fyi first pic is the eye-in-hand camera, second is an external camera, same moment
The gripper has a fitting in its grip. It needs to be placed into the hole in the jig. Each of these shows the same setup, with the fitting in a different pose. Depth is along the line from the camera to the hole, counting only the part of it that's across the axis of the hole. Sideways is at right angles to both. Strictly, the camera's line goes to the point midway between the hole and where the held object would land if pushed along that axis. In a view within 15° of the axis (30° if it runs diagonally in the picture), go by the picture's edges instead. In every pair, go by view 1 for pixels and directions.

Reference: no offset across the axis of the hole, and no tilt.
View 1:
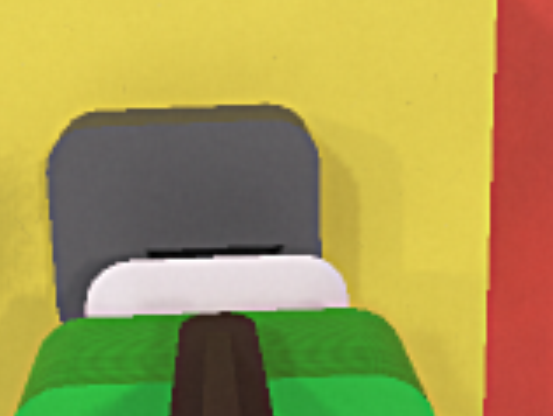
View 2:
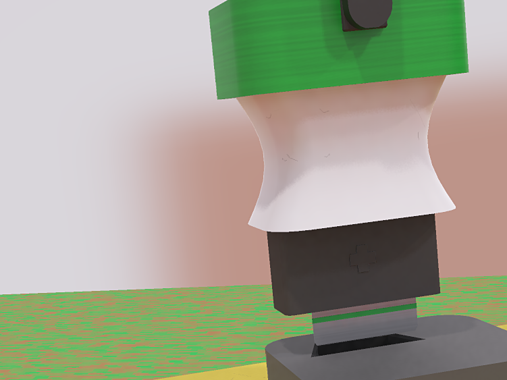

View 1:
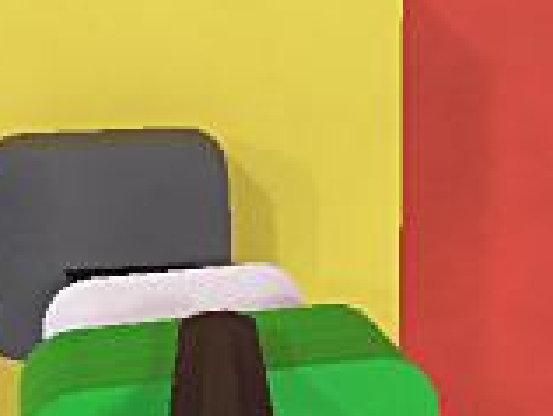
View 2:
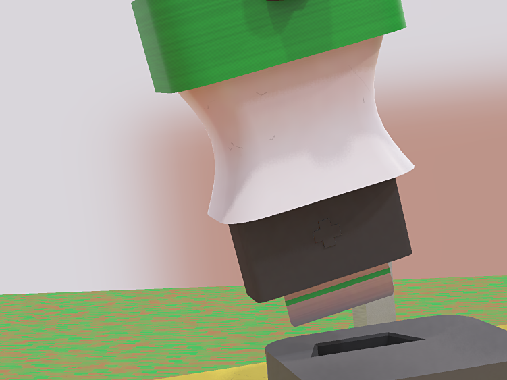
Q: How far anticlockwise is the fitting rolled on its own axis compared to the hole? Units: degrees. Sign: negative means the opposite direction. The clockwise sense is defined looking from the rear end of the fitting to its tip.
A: 0
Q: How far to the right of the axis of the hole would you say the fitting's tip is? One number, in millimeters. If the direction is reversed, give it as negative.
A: 6
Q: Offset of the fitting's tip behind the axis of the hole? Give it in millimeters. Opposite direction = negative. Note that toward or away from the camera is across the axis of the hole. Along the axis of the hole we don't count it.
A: -4
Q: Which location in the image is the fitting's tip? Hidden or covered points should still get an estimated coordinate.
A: (156, 298)
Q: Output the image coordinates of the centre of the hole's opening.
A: (131, 291)

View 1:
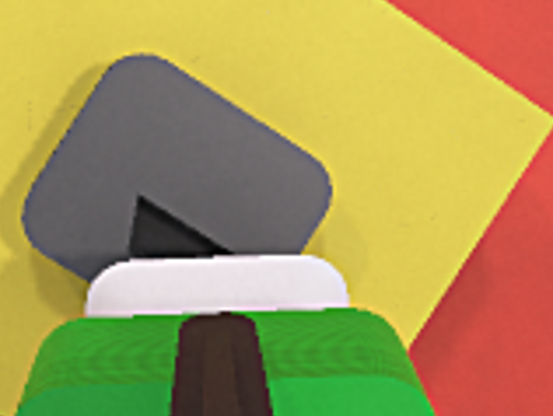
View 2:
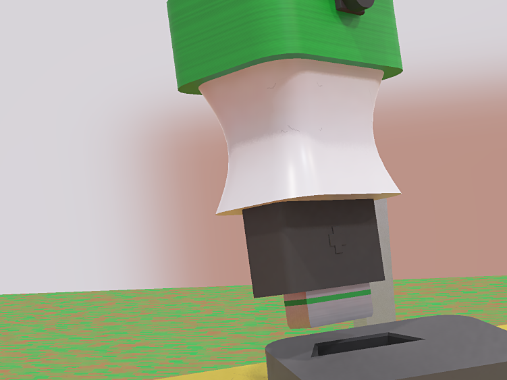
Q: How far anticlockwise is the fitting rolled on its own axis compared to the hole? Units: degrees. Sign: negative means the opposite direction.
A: 36
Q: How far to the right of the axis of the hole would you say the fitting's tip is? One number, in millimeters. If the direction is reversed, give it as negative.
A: 7
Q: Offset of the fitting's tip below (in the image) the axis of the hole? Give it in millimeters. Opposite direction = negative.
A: 5
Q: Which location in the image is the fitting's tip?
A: (216, 278)
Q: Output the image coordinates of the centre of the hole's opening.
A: (180, 252)

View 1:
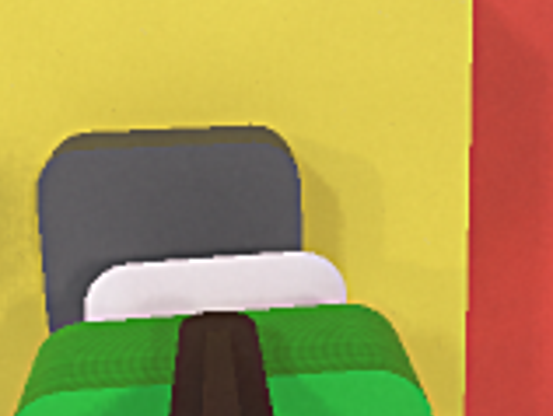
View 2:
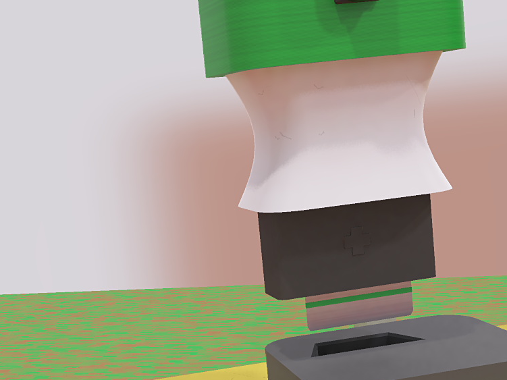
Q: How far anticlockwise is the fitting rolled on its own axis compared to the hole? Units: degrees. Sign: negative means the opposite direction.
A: 2
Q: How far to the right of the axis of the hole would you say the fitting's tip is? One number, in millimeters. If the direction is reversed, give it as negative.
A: 3
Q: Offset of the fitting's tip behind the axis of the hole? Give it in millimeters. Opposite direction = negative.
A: -6
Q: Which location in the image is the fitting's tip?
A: (216, 278)
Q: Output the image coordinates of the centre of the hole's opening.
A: (201, 291)

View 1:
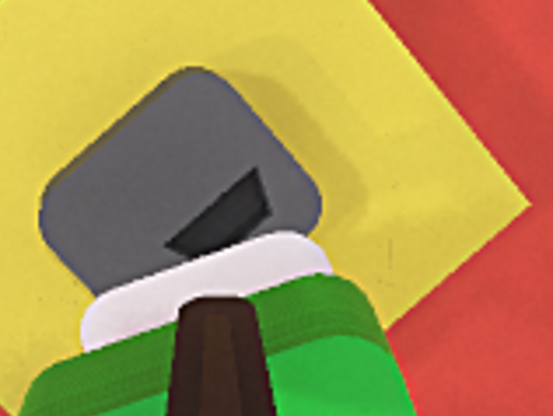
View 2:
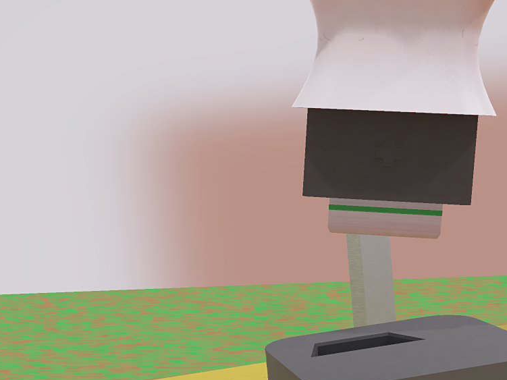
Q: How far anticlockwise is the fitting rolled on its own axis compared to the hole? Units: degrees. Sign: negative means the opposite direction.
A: -20
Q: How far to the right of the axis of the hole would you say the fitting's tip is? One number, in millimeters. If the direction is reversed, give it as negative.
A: -8
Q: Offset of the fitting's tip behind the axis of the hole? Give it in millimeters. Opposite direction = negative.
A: 2
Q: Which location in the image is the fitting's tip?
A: (216, 278)
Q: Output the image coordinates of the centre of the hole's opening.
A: (225, 223)
